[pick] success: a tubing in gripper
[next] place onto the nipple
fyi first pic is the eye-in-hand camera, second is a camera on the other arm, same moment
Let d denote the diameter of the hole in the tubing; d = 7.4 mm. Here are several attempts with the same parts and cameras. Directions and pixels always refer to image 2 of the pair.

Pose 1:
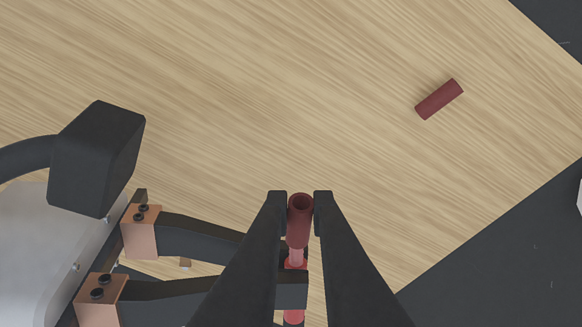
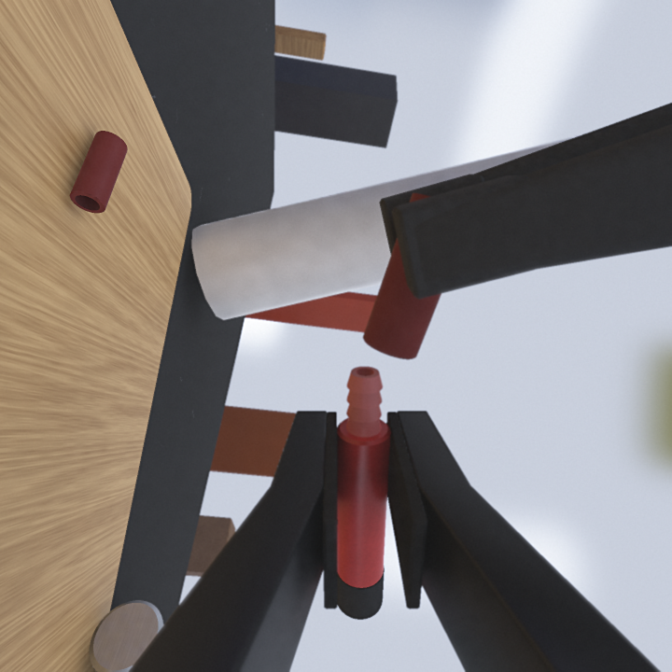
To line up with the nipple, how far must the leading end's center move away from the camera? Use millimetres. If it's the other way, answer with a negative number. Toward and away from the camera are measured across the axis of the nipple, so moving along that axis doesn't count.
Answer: -0.6
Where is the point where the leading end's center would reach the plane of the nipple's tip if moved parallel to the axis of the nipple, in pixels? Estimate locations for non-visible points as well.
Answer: (388, 371)
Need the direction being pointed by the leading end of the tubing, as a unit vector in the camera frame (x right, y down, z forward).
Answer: [-0.30, 0.91, 0.29]
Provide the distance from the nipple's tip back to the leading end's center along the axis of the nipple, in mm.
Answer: 5.0

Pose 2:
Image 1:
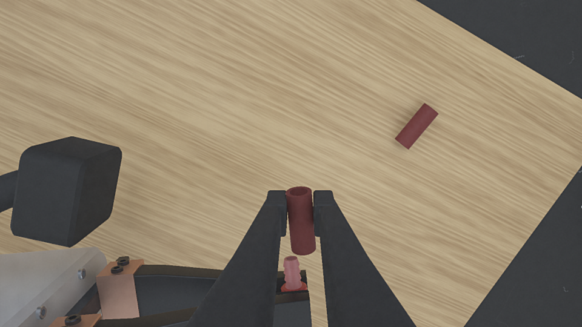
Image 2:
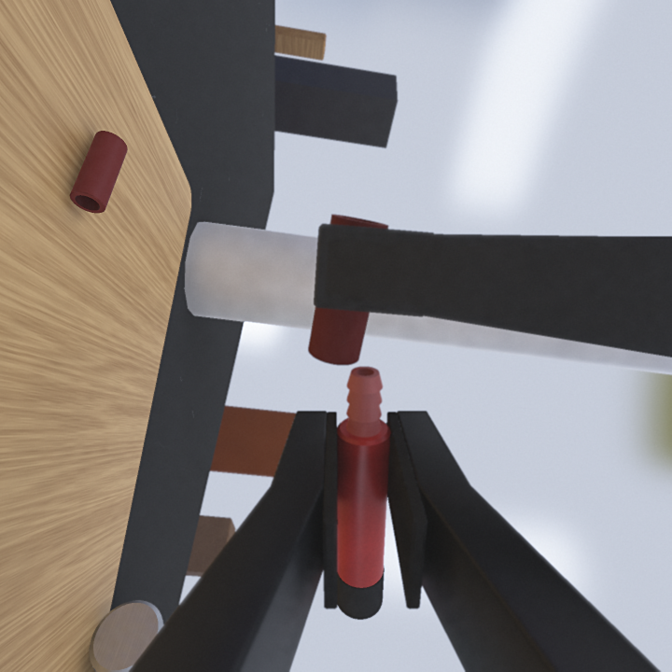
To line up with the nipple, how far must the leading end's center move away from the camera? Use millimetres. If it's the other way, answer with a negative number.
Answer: -5.7
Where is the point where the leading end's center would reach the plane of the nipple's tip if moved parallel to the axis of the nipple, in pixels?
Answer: (333, 359)
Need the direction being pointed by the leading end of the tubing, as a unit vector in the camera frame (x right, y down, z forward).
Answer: [-0.18, 0.93, 0.32]
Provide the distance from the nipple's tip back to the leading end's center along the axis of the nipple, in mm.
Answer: 1.1

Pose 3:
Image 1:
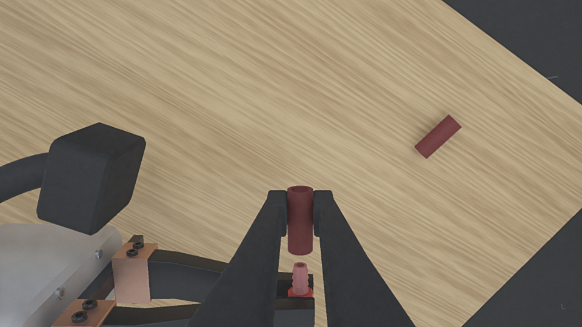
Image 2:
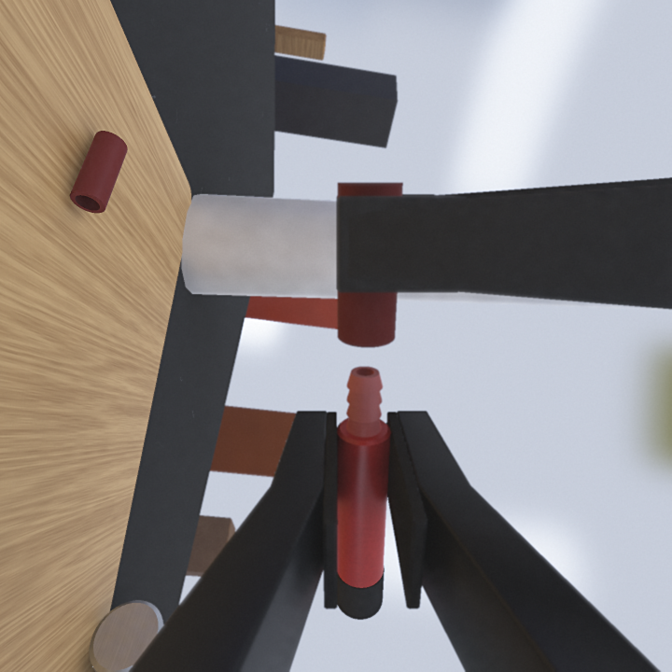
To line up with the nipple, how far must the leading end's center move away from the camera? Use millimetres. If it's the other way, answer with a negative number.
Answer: 0.0
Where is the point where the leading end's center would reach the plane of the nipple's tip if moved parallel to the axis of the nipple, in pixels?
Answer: (365, 371)
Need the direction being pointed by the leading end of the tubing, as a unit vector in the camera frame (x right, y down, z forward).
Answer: [0.00, 0.94, 0.34]
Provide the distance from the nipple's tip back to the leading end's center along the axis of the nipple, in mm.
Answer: 6.9

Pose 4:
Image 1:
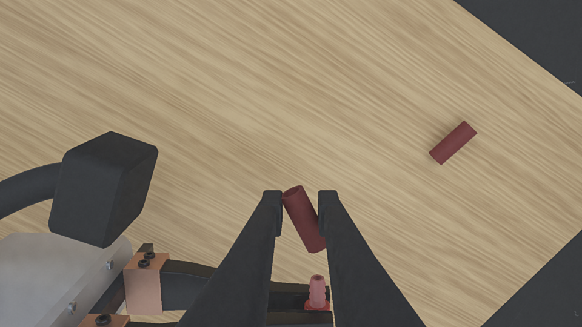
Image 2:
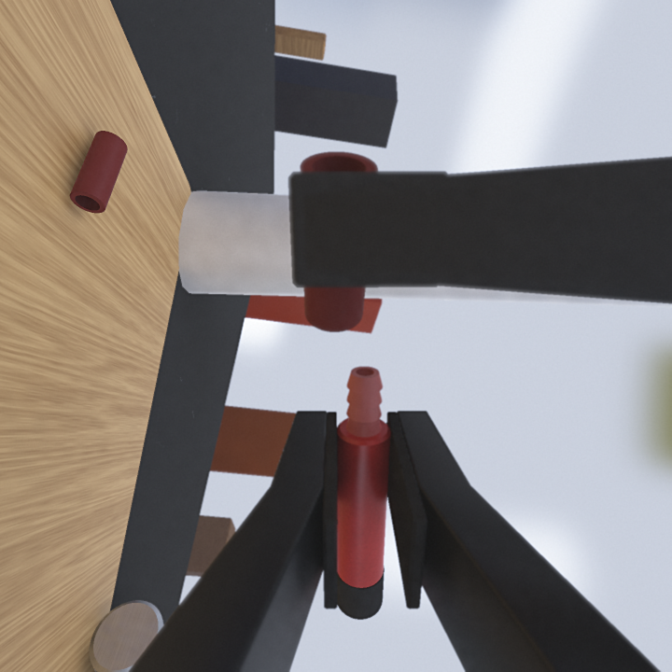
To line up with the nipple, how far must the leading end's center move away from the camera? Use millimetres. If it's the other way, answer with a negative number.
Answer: -0.5
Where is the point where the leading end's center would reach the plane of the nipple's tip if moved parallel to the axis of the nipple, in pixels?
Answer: (333, 370)
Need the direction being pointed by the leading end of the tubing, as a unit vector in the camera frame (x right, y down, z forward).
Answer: [-0.03, 0.70, 0.71]
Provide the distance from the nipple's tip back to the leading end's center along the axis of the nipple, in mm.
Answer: 11.4

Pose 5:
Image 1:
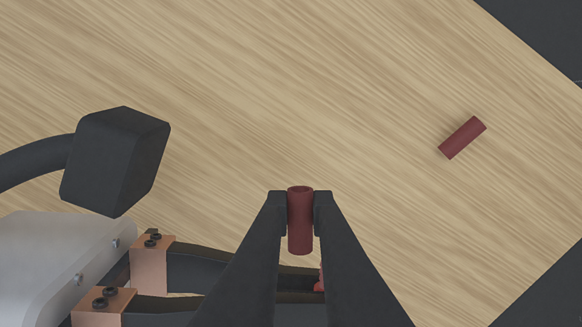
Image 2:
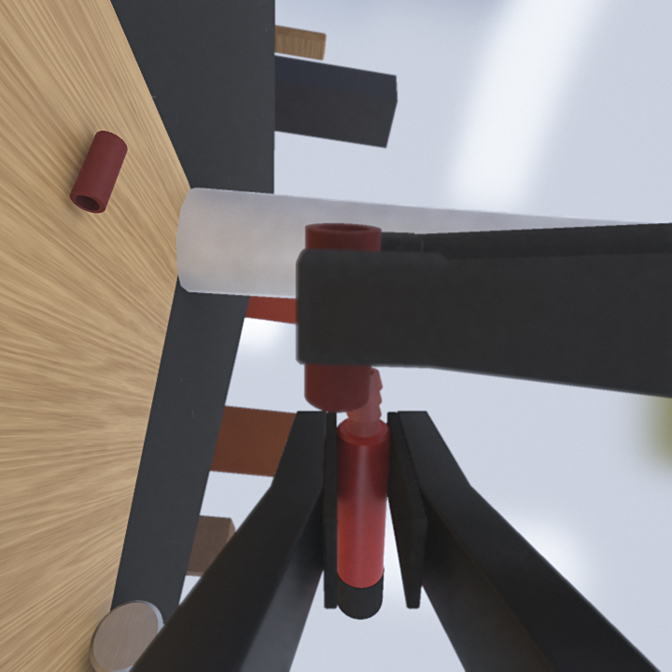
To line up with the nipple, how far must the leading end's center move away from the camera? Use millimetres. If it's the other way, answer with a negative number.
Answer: +11.7
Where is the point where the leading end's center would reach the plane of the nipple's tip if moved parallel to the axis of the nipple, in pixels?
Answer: (336, 401)
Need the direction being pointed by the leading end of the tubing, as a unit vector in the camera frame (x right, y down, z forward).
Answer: [-0.03, 0.93, 0.37]
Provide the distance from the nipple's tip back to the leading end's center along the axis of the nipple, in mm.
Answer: 1.0
